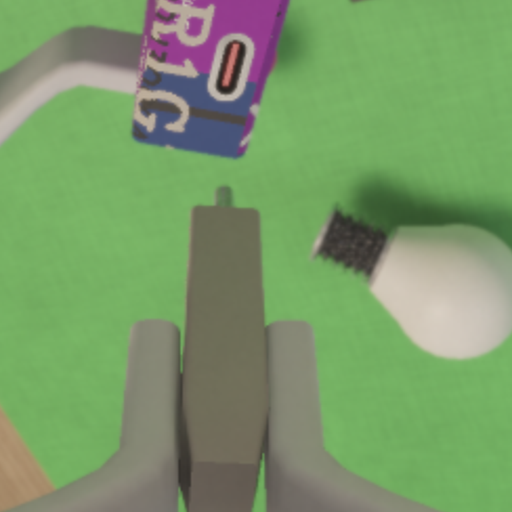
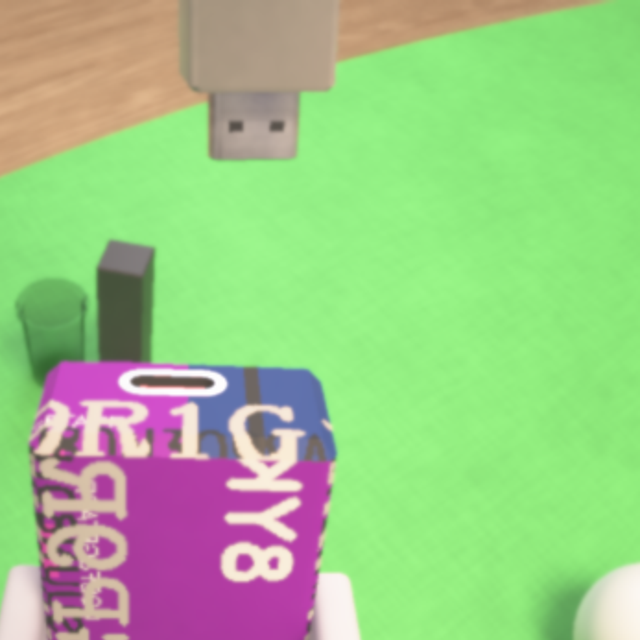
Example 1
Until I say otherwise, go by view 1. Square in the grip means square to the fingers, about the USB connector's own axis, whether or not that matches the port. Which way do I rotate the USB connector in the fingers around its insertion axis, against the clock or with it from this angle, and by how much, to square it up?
Against the clock, 4°
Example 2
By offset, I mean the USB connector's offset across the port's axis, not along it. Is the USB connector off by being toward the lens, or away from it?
Away from the lens, 7 mm.
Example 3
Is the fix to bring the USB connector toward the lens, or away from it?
Toward the lens, 7 mm.
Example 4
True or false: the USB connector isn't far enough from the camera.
False
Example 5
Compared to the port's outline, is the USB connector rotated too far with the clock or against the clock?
against
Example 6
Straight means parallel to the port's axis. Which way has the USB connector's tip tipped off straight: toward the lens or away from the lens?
Away from the lens, by 2°.
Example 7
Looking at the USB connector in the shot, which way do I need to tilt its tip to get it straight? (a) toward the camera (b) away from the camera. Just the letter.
a
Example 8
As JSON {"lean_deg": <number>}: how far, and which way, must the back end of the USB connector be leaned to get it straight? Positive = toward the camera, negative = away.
{"lean_deg": -2}
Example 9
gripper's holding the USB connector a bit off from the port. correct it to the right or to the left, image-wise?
to the right
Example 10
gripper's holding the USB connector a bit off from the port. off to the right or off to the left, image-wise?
to the left
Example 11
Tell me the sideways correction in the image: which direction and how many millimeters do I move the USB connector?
Right, 2 mm
